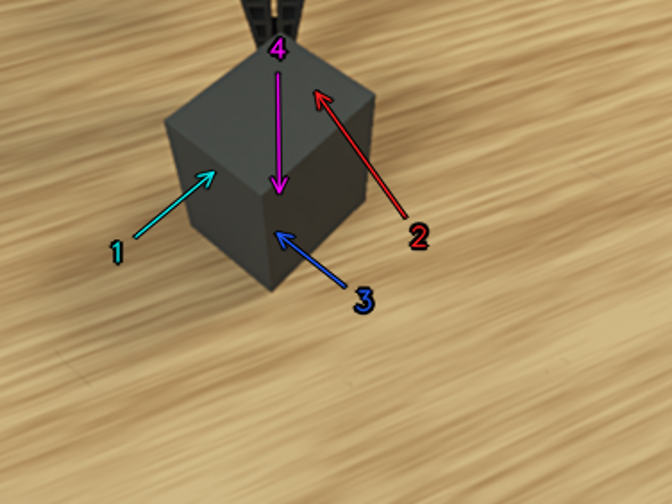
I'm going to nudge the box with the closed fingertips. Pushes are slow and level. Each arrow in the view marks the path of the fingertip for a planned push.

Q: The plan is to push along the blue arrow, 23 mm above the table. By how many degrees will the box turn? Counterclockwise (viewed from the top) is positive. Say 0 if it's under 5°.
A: -27
